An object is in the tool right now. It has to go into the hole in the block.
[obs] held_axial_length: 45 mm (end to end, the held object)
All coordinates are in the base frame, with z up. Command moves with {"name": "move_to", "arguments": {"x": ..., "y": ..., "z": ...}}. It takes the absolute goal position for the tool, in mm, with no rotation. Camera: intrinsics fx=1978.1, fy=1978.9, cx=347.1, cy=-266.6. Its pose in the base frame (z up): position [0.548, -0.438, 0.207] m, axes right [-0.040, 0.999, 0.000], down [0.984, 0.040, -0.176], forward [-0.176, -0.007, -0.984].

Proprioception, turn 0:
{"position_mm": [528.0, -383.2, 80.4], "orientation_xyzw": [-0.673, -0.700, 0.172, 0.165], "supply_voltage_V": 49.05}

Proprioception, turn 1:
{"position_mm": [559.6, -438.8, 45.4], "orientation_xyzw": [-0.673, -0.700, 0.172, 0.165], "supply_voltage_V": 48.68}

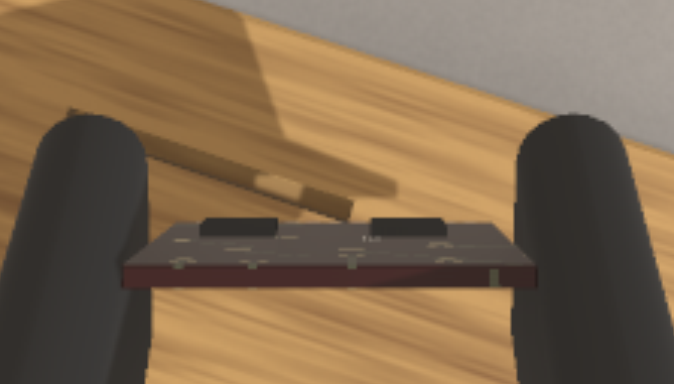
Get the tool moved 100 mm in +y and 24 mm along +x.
{"name": "move_to", "arguments": {"x": 583.6, "y": -338.8, "z": 45.4}}
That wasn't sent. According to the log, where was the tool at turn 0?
[528.0, -383.2, 80.4]
